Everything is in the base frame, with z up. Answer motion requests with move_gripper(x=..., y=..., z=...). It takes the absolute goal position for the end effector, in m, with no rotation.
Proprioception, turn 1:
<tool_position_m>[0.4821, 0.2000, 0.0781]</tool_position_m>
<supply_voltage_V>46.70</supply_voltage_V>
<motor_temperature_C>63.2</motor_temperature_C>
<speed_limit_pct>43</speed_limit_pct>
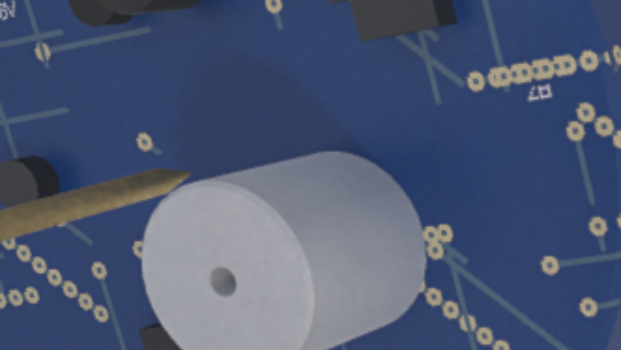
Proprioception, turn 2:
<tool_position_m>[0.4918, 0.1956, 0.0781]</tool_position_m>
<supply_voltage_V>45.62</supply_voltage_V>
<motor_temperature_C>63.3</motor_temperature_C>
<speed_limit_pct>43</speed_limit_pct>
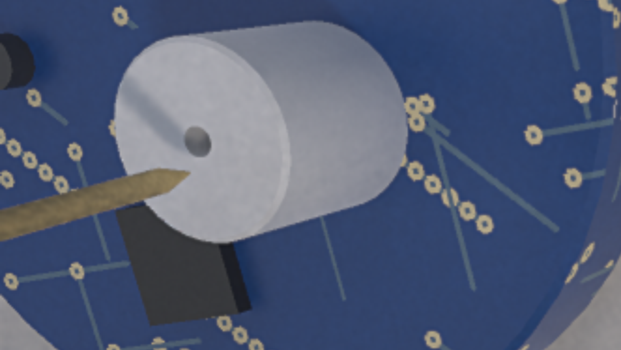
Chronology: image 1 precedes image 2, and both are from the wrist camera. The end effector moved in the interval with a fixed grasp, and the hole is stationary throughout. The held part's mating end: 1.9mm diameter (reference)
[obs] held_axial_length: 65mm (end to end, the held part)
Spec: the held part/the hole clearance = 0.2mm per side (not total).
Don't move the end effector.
move_gripper(x=0.4918, y=0.1956, z=0.0781)
